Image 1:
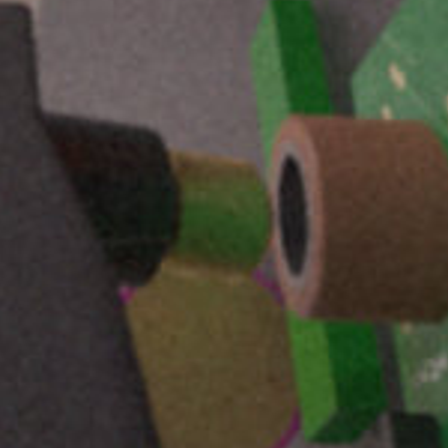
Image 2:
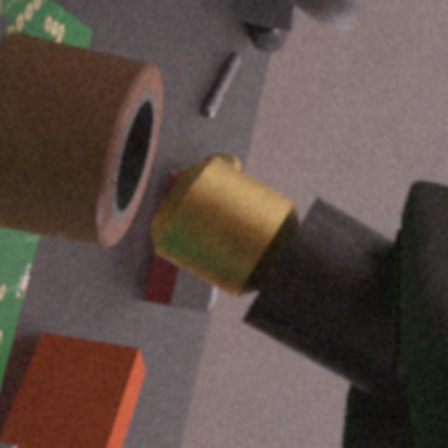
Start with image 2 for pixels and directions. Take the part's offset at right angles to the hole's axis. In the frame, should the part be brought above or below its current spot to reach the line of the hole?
Above
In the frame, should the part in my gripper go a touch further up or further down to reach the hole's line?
up
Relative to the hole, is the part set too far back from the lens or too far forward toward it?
Too far forward toward the lens, 2.1 mm.
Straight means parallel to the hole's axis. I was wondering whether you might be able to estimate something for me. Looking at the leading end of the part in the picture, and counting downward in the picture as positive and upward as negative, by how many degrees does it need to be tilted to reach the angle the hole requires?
+19°
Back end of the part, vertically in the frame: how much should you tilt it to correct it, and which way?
19°, up
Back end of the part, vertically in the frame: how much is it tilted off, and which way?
19°, down
